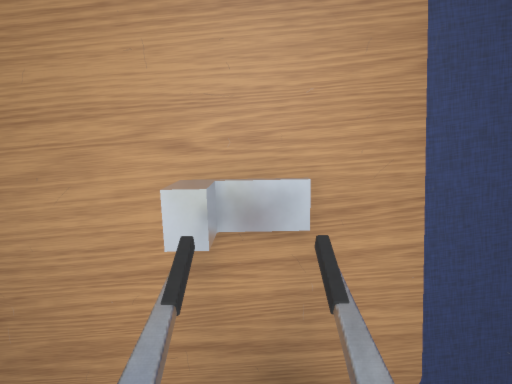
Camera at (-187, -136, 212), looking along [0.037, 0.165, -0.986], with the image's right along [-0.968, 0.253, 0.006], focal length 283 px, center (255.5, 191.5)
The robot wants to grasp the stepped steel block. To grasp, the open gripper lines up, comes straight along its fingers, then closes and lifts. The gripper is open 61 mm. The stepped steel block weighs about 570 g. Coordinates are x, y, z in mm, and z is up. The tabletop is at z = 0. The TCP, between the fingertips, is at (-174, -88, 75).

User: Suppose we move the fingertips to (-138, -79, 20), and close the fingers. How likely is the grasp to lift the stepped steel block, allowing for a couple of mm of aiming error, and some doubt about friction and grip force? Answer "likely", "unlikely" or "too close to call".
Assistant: too close to call
